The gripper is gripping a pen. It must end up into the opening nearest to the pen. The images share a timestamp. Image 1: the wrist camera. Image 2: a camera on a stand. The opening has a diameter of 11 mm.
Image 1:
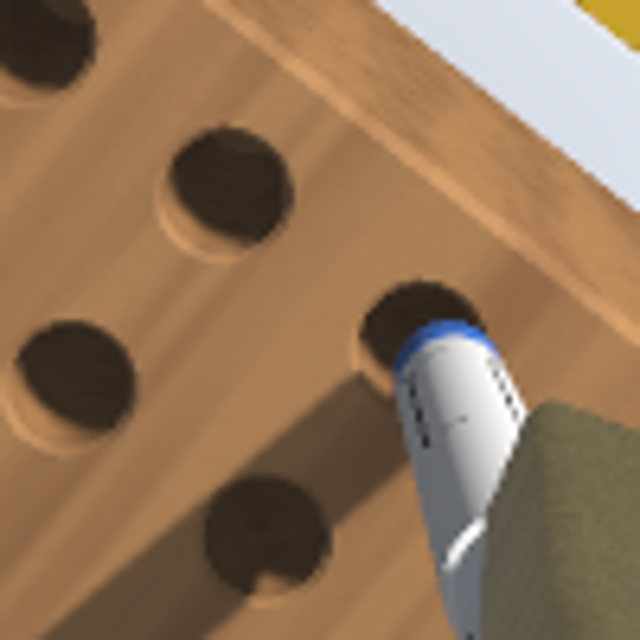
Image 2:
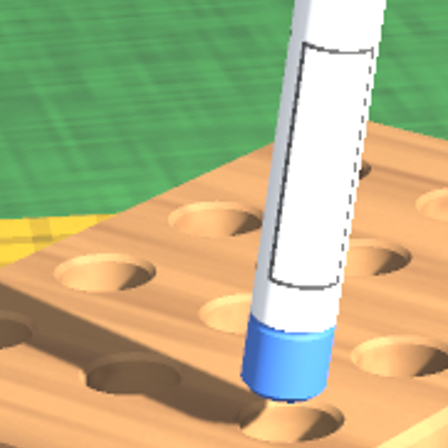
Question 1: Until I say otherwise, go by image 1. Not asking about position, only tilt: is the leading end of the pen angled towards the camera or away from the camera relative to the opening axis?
Away

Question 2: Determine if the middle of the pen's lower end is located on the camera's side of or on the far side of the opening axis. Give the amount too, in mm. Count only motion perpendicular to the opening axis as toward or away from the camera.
Far side, 0.9 mm

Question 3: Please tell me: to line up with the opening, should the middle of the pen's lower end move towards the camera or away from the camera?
Towards

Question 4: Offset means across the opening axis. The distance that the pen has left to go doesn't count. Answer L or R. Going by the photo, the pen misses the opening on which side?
R

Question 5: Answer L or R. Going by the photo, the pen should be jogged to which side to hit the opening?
L

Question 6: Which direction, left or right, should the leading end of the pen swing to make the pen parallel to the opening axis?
Right

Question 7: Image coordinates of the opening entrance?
(418, 348)

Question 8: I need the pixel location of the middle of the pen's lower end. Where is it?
(446, 375)

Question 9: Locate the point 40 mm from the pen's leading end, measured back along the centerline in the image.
(482, 475)

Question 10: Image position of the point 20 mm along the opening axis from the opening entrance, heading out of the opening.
(419, 423)

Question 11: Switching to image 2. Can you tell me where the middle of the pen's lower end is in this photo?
(282, 387)

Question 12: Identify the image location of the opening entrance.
(289, 419)

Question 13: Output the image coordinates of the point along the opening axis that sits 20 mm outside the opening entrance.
(288, 253)

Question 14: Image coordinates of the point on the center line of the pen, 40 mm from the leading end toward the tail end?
(331, 55)

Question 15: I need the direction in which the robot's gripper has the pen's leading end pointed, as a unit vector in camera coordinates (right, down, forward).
[-0.15, 0.93, 0.34]

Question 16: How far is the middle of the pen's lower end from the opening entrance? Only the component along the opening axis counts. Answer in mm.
5.0 mm

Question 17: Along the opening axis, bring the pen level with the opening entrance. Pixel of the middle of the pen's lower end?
(282, 428)

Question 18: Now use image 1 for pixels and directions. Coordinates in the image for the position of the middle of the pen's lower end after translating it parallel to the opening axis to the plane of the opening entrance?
(446, 357)
